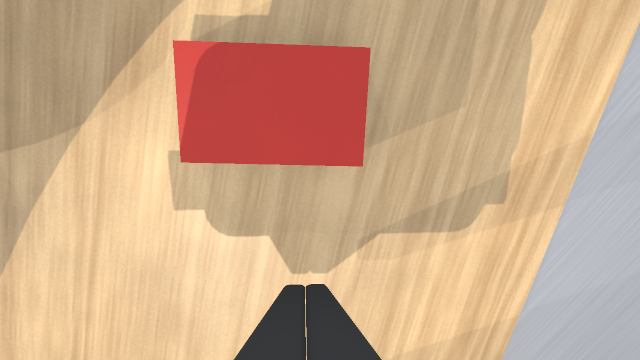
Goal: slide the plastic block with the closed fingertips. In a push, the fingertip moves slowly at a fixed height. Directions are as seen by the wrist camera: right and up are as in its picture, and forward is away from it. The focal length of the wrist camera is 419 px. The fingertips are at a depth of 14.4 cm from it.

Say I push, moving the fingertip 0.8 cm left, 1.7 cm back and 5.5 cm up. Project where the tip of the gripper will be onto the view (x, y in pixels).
(278, 126)

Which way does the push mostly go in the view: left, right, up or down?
up

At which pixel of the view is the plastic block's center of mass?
(274, 103)

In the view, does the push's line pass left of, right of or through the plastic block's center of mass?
Through it

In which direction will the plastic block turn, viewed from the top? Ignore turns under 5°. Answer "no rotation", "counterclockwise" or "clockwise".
no rotation
